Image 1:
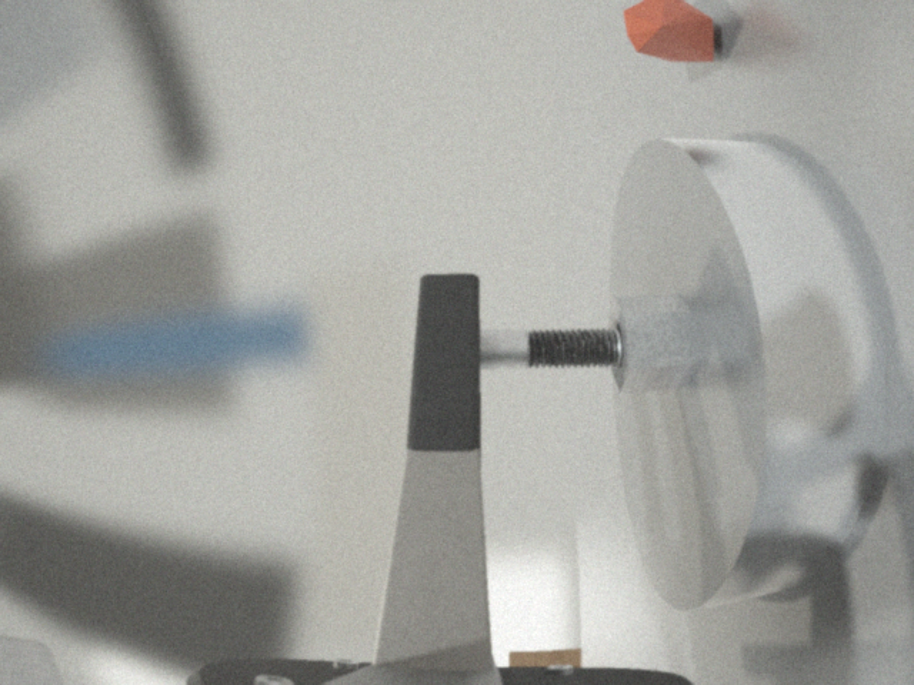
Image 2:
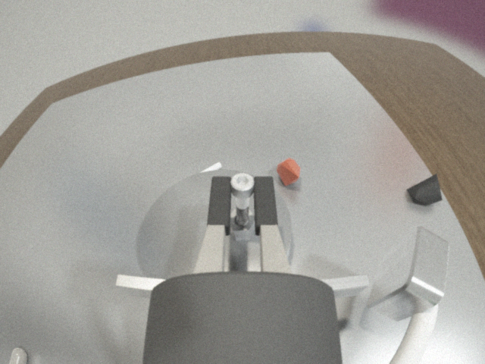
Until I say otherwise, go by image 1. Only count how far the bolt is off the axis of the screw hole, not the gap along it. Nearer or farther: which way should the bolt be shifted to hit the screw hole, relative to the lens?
Farther
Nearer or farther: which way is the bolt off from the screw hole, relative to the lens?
Nearer
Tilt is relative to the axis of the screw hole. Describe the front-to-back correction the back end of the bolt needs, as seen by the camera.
Leaning away from the camera
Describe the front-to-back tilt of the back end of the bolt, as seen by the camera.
Leaning toward the camera
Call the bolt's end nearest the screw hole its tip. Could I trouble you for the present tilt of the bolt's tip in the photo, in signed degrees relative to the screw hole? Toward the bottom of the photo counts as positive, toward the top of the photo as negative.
+3°
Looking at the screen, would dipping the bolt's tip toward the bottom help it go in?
No
